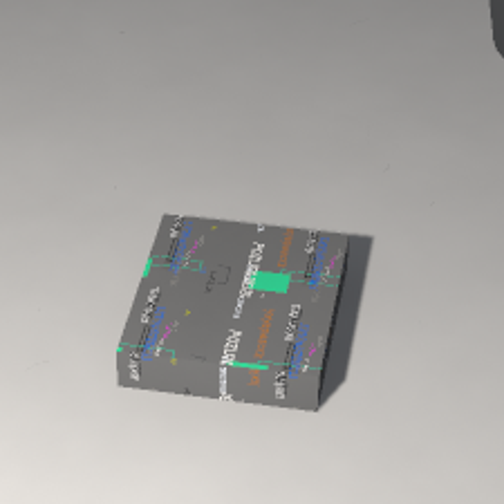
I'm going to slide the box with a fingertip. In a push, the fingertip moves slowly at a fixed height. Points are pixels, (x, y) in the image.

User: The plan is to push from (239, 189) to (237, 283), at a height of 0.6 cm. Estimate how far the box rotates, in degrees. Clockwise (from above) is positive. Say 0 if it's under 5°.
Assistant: 0
